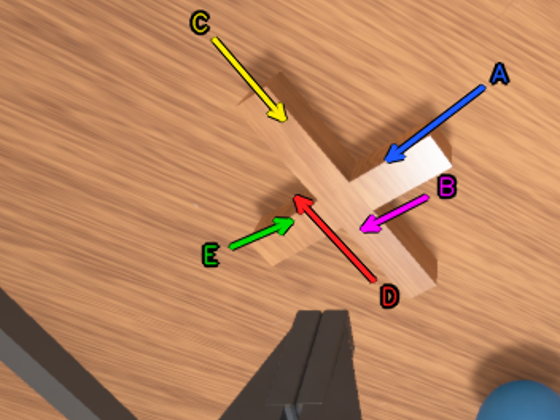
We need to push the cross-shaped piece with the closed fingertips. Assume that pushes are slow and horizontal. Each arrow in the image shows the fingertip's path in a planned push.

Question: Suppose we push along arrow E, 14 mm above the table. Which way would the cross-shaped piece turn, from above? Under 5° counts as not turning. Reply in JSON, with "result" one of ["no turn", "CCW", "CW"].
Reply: {"result": "no turn"}
